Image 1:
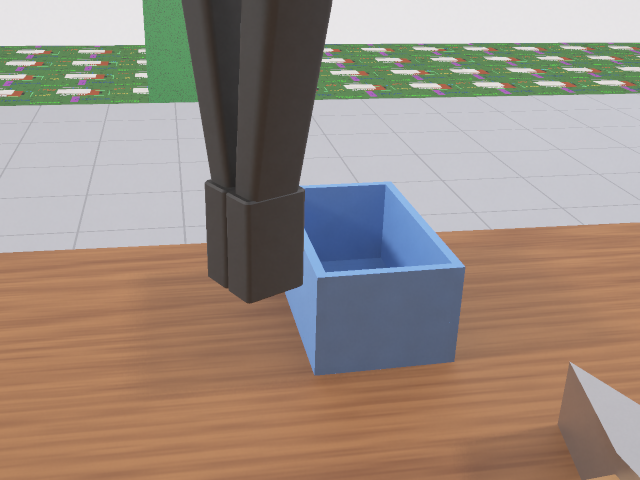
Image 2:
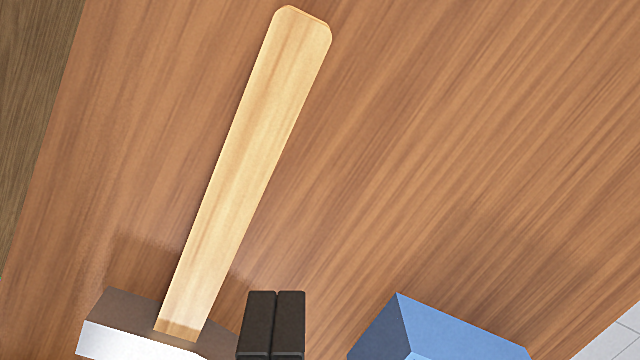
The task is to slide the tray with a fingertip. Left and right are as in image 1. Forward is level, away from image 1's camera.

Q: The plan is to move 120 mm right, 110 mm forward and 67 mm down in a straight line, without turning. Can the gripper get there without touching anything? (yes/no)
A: yes
